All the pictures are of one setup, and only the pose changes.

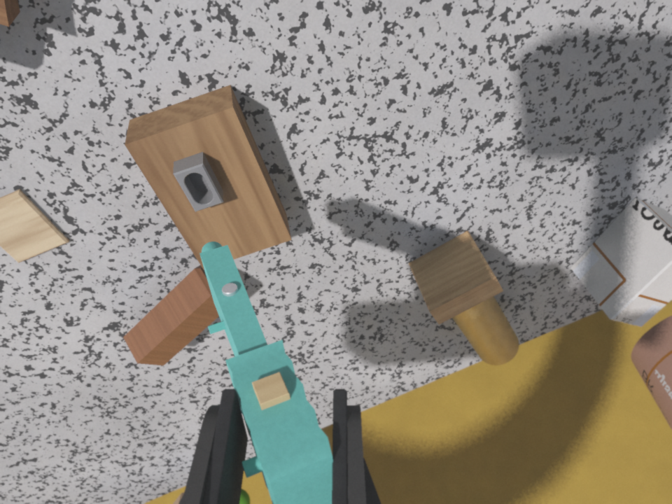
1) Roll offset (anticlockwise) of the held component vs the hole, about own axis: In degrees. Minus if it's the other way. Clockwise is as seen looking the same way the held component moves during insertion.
-12
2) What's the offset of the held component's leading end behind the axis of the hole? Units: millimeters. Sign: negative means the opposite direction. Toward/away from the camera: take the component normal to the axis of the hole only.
-3
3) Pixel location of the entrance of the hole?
[199, 189]
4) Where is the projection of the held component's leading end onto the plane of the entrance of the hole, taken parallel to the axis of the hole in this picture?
[211, 180]

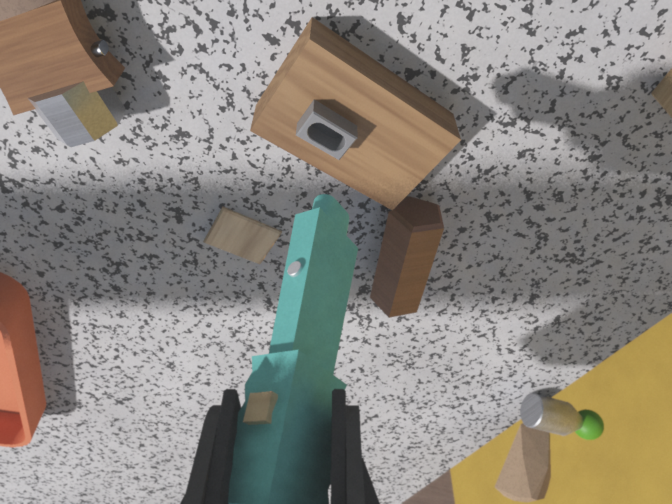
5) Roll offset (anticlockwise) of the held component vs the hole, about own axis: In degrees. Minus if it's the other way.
-24
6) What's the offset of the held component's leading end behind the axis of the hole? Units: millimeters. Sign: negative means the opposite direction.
-2
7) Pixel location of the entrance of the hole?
[326, 137]
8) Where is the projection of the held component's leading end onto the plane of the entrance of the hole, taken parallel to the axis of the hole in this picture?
[333, 129]

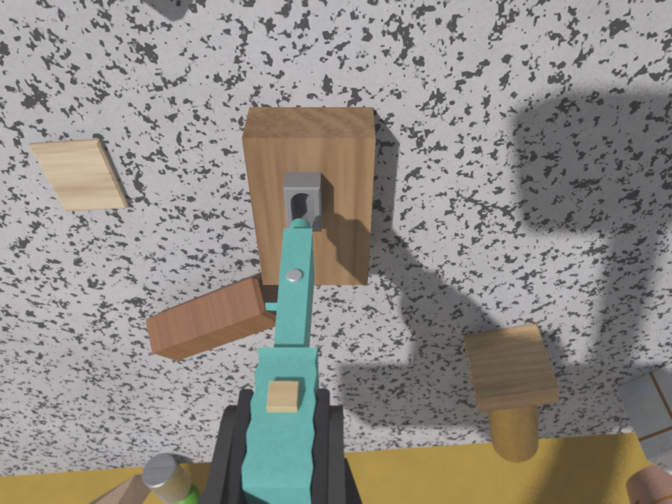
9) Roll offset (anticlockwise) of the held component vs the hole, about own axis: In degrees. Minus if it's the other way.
0
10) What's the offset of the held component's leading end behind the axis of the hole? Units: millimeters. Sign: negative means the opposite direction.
0
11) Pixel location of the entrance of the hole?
[303, 211]
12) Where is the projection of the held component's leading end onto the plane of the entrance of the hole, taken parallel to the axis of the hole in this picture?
[303, 211]

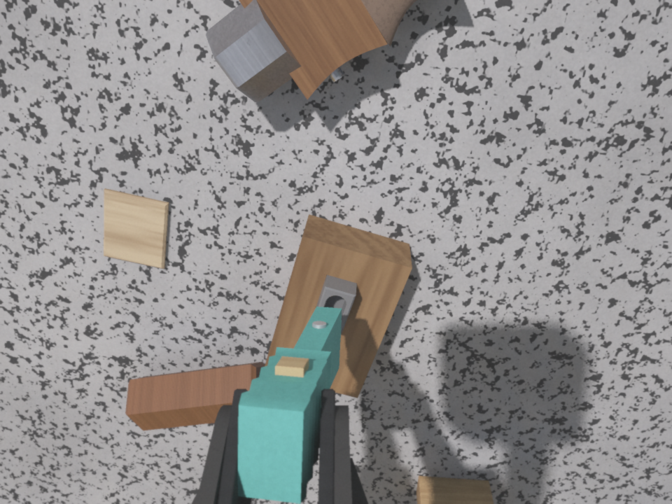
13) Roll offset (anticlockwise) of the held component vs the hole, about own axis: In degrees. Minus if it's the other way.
+16
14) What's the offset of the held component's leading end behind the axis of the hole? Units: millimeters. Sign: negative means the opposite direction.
-2
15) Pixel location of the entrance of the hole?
[333, 312]
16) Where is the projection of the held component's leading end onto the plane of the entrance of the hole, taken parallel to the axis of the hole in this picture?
[334, 307]
